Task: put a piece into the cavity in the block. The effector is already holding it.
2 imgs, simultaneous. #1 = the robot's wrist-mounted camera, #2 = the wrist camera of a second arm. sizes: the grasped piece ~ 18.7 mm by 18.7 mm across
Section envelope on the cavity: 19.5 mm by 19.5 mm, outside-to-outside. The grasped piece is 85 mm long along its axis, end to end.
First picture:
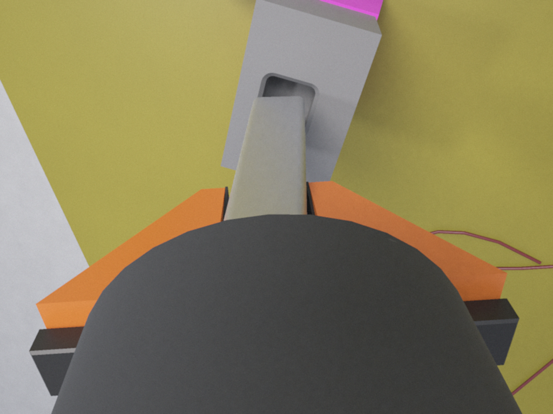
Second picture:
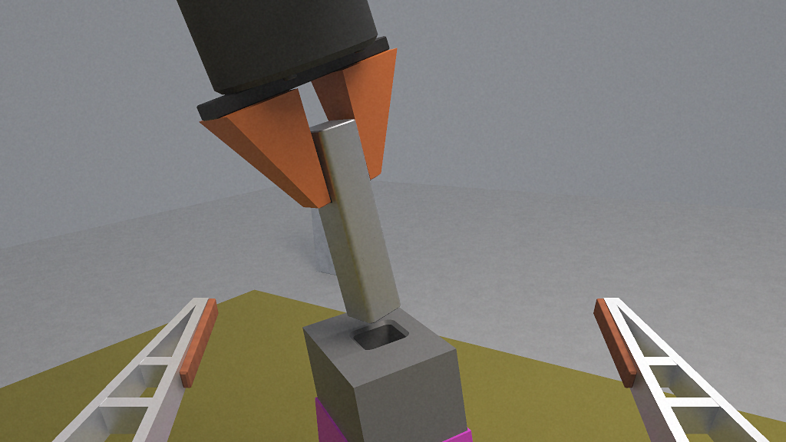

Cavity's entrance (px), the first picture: (285, 106)
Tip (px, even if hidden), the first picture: (279, 120)
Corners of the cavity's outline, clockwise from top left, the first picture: (267, 75), (317, 89), (302, 135), (255, 122)
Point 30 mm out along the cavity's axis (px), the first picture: (276, 135)
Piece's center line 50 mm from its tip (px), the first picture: (272, 187)
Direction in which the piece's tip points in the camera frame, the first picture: [0.04, -0.53, 0.85]
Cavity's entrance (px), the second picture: (378, 334)
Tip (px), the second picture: (374, 310)
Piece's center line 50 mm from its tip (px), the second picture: (346, 205)
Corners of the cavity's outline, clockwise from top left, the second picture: (350, 333), (389, 320), (407, 334), (367, 349)
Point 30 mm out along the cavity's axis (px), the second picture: (367, 271)
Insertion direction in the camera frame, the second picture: [0.15, 0.95, 0.27]
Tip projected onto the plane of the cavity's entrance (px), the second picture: (378, 331)
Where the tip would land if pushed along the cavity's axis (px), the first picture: (282, 111)
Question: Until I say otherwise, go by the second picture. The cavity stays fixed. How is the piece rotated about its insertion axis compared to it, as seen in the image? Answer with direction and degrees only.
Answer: counterclockwise 17 degrees
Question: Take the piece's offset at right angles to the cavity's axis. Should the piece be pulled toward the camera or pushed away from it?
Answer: pulled
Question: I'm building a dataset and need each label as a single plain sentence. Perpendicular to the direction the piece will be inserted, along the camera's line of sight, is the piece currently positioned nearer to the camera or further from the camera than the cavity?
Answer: It is positioned further from the camera.
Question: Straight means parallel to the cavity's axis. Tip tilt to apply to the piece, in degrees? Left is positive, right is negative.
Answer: +4°
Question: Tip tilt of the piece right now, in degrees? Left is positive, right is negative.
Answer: -4°
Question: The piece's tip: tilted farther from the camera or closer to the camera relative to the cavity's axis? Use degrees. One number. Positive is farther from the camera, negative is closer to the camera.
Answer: 1
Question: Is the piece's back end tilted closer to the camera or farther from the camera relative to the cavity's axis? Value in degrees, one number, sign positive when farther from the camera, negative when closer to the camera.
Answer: -1
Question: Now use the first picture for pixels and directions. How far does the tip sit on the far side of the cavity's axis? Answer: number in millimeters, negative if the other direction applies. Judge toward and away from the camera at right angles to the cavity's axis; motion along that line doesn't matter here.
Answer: 2.3
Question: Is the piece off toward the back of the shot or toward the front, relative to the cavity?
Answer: Toward the back
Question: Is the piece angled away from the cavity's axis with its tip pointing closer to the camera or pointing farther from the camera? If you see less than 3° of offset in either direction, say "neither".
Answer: neither
